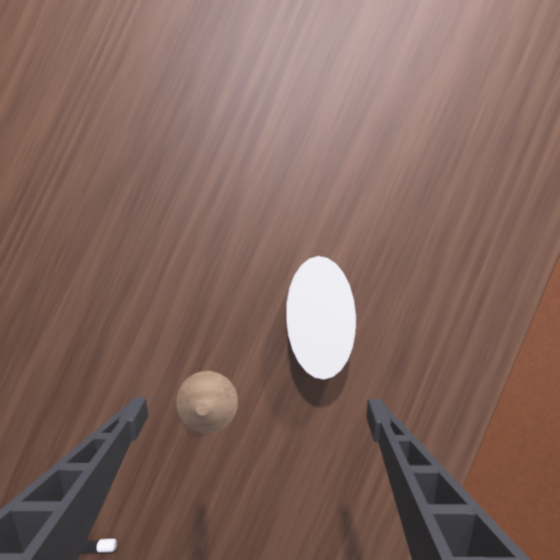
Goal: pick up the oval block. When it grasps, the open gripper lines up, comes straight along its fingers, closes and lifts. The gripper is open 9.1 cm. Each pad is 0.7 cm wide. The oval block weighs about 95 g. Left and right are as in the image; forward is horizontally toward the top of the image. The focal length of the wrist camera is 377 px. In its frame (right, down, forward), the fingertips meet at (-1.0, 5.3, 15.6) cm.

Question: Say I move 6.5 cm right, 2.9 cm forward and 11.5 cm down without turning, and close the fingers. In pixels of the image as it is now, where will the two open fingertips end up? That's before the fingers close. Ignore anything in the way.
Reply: (294, 318) and (420, 318)

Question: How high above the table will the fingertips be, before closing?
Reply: 1.6 cm

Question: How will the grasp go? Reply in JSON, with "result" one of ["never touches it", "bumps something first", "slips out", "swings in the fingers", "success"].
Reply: {"result": "bumps something first"}

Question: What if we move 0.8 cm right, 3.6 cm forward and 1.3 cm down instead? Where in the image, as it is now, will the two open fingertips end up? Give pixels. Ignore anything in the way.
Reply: (176, 318) and (377, 319)

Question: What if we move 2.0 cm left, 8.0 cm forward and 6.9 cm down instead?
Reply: (157, 238) and (307, 239)

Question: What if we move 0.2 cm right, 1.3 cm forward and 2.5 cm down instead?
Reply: (169, 363) and (358, 364)

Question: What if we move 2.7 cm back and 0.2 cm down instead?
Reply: (148, 470) and (366, 471)

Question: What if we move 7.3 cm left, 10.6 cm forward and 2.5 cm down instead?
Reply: (20, 173) and (205, 174)

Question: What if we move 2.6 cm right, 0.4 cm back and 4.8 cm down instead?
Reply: (226, 386) and (394, 387)

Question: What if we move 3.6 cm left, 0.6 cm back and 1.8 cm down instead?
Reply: (84, 408) and (280, 409)
